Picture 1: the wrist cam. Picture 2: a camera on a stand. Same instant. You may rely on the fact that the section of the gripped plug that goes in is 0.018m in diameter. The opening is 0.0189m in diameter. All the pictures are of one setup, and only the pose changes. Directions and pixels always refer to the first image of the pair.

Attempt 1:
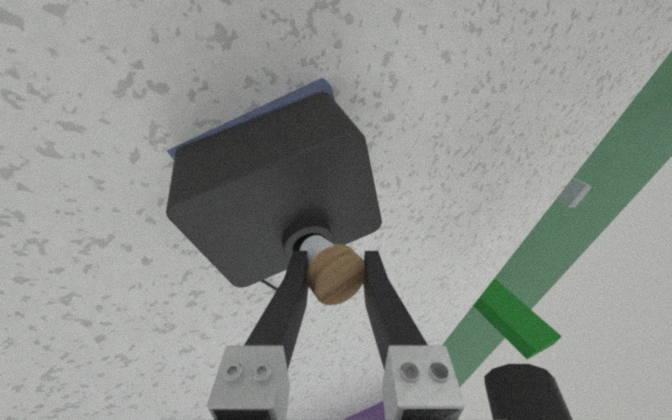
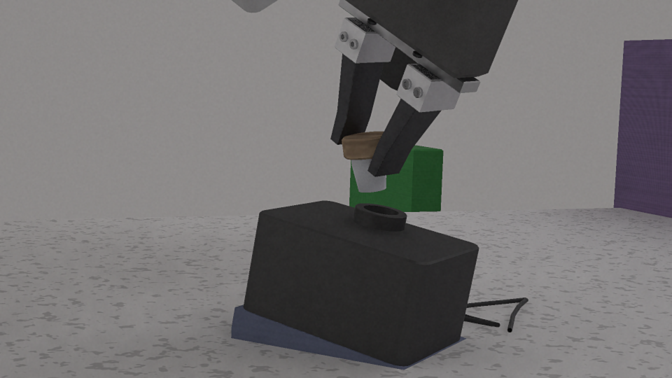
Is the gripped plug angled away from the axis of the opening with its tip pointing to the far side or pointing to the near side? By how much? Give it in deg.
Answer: 10° to the far side
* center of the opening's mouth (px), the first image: (309, 245)
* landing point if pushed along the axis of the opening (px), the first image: (307, 232)
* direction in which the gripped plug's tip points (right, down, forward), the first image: [-0.50, -0.40, 0.77]

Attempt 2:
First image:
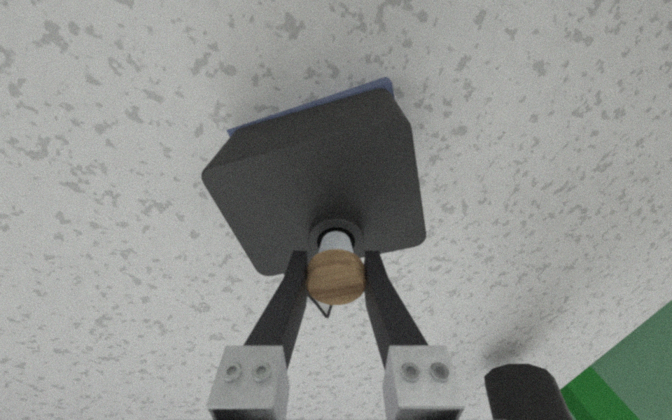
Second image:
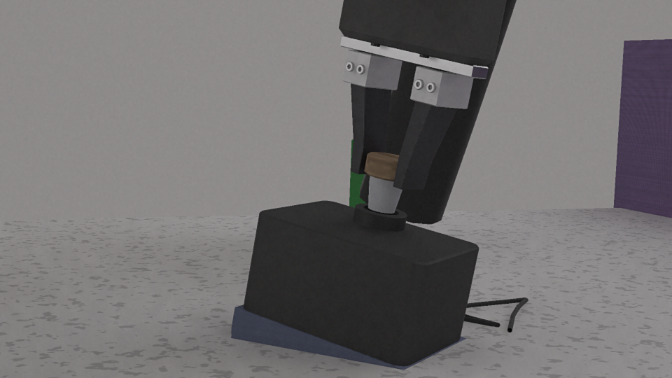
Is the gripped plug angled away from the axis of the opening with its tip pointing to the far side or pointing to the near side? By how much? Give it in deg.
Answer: 0°
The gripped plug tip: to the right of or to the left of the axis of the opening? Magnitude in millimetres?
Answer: 0.0 mm
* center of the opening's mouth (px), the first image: (335, 242)
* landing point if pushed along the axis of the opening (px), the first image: (335, 242)
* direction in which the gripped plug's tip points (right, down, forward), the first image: [0.00, -0.56, 0.83]

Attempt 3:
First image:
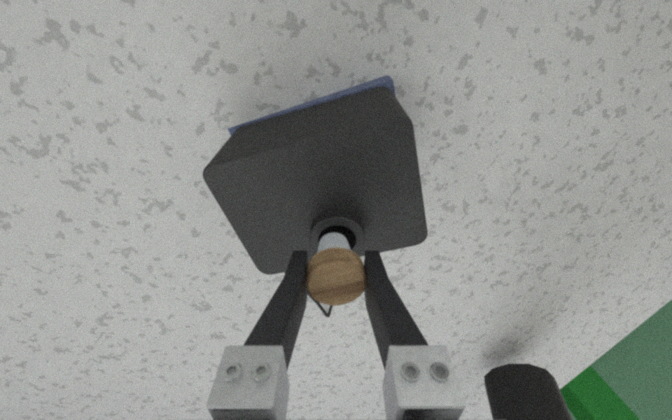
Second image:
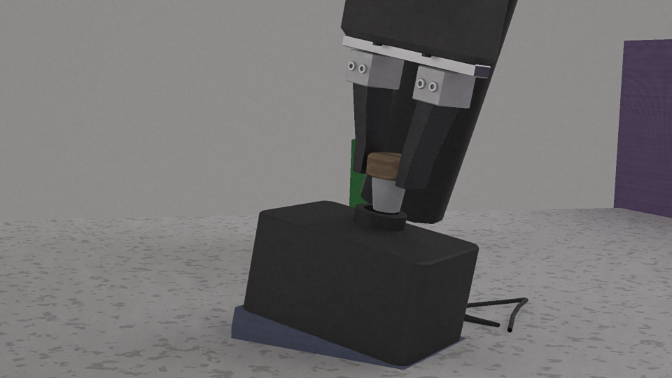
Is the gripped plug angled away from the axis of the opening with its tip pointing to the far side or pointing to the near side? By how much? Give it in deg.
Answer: 4° to the far side
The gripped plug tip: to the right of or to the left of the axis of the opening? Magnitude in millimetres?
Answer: 1.9 mm left
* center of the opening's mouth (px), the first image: (337, 240)
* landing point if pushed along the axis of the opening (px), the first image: (333, 243)
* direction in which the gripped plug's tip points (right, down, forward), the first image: [-0.05, -0.51, 0.86]
